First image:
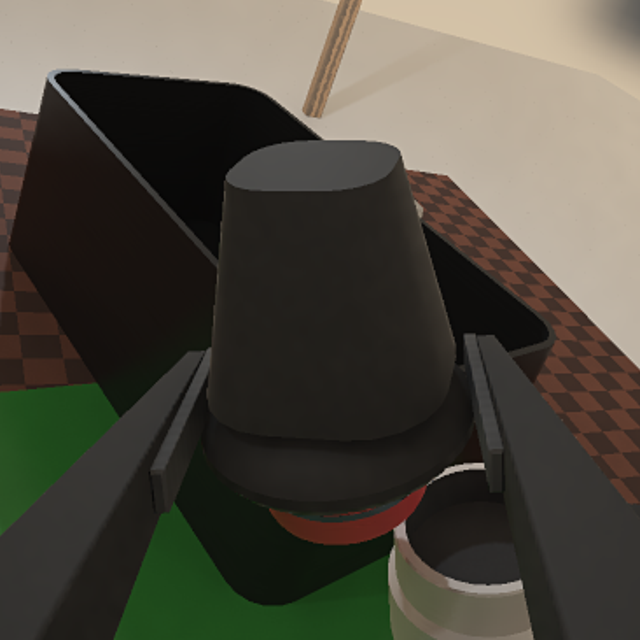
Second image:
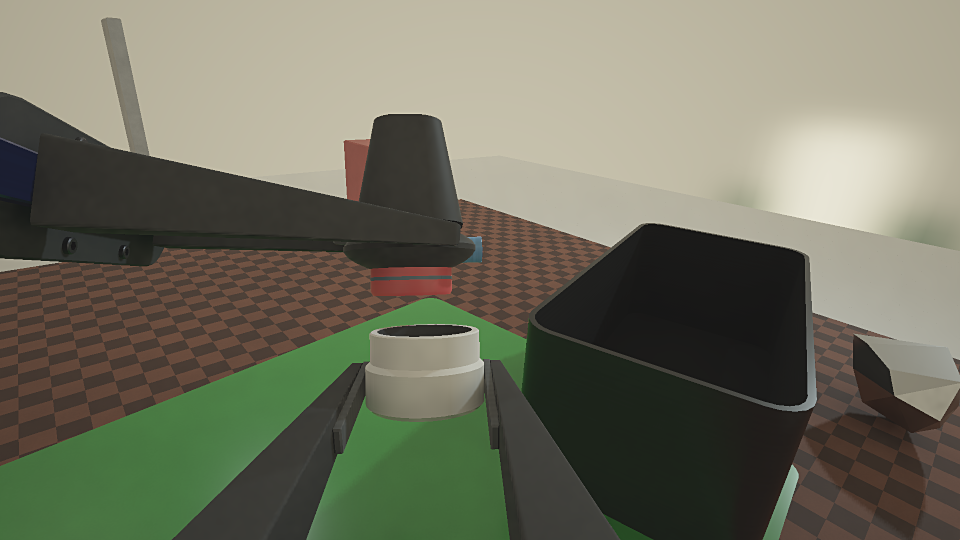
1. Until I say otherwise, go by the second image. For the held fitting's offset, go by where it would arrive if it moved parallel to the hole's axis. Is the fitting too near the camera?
No
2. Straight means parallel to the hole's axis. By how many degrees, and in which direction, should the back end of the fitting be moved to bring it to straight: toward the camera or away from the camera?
2°, toward the camera
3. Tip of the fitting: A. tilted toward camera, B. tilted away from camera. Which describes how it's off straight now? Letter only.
A
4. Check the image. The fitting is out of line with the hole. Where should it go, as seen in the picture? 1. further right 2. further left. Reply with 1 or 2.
1
